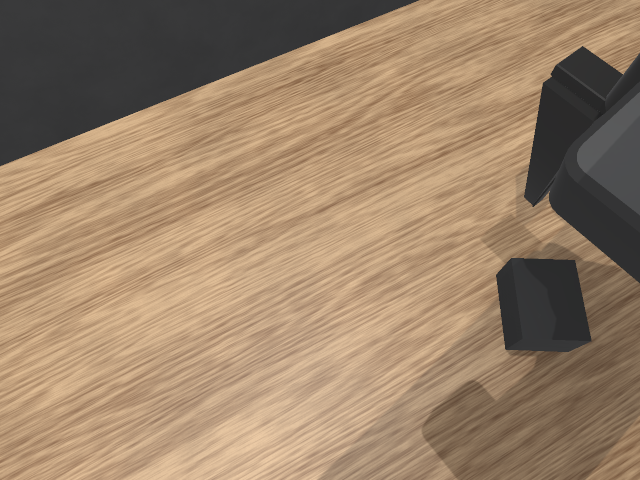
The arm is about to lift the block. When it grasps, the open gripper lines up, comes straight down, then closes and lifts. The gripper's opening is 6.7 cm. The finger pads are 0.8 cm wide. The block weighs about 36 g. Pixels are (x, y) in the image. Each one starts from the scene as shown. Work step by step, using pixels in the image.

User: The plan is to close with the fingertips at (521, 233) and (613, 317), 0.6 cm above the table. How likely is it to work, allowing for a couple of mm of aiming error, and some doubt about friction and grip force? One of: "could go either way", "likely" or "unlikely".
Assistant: Way in: clear.
The fingers overlap it by 1.9 cm from their tips.
They meet a corner or a slope.
That's too steep for friction to hold.
Answer: unlikely

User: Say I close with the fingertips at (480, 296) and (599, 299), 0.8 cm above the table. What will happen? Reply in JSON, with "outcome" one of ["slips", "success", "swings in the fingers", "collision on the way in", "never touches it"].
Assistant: Way in: clear.
The fingers overlap it by 1.8 cm from their tips.
Width at the pads: 3.3 cm
Once gripped, the pads press on it head-on.
Weight: about 36 g
Center of mass: (539, 305), 0.6 cm horizontally from the middle of where it's gripped
The pads can hold that.
Answer: {"outcome": "success"}
